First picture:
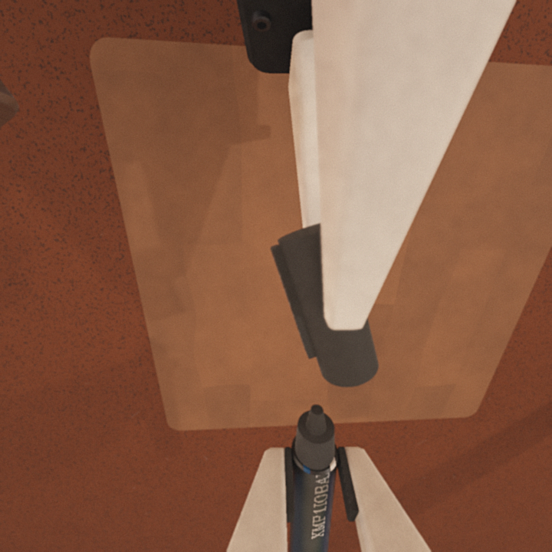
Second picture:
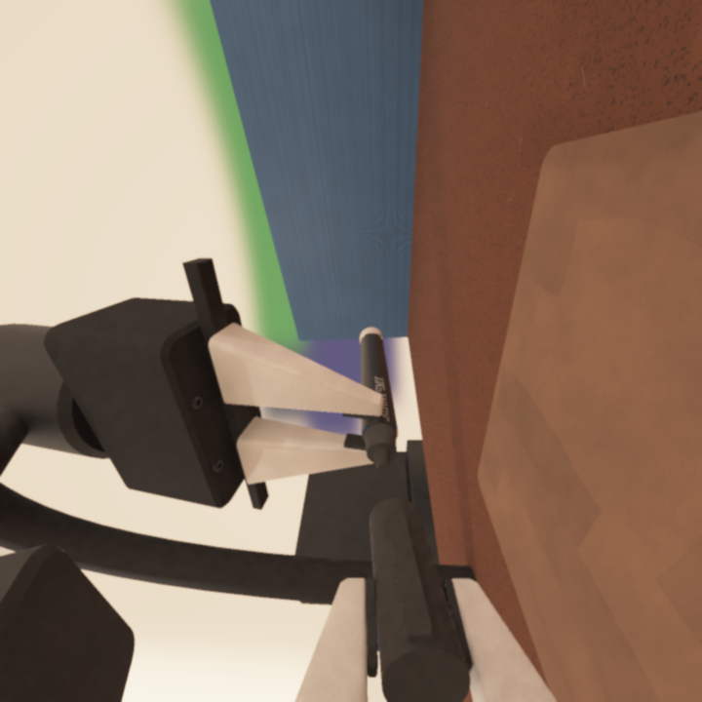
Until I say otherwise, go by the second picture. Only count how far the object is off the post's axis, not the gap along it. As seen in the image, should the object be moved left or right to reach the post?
Left
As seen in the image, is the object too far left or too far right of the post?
Too far right
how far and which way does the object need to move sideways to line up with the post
2.2 mm left
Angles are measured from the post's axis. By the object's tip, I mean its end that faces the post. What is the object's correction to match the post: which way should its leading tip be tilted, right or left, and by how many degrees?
Right, 3 degrees
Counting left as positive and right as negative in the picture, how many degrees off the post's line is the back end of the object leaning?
-3°
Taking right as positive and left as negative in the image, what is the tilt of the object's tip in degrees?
-3°
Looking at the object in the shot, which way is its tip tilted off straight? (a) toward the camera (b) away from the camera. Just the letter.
b
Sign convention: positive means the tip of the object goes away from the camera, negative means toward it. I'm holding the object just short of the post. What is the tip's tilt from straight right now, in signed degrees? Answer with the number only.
18
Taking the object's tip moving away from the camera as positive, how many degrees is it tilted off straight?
18°
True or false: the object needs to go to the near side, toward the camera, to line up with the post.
True
